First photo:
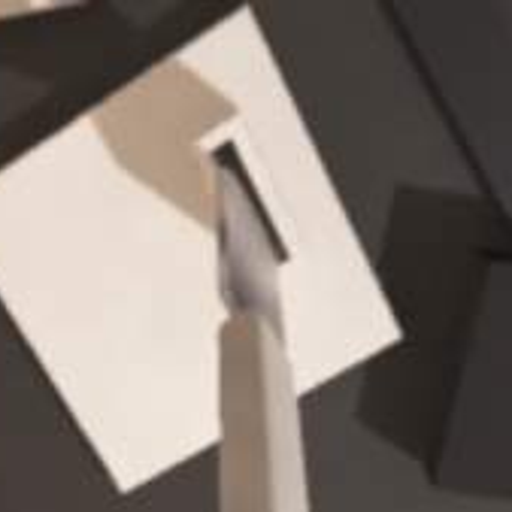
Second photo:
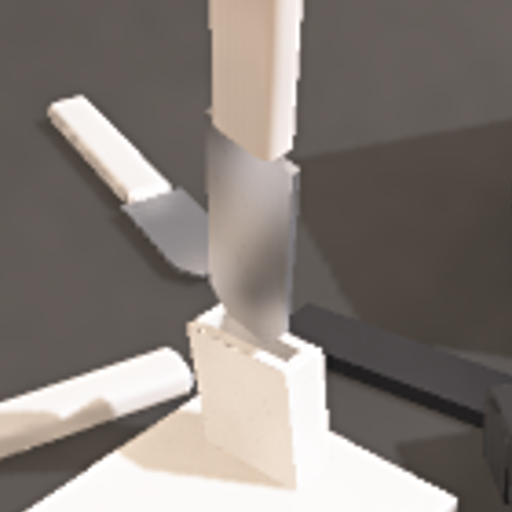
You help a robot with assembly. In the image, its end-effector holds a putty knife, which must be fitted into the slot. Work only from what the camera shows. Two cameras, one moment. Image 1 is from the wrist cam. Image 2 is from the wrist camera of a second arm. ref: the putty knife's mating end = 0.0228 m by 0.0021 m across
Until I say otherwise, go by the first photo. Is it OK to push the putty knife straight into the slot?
Not yet. Tilt the putty knife's tail end 18° up in the image, pivoting on its tip. Then push it straight in.
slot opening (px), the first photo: [250, 206]
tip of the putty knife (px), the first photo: [246, 202]
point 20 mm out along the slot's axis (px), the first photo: [251, 217]
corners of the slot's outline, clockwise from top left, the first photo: [207, 152], [231, 136], [292, 258], [268, 272]
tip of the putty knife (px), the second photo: [248, 327]
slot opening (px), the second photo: [253, 336]
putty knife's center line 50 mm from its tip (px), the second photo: [251, 163]
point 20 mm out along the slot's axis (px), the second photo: [244, 260]
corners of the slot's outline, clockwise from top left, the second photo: [205, 322], [222, 311], [302, 350], [285, 362]
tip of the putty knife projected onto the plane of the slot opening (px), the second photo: [249, 335]
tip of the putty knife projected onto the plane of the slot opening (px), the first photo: [246, 201]
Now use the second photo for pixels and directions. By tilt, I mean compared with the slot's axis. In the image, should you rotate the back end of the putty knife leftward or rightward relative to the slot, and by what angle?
Leftward, 5°
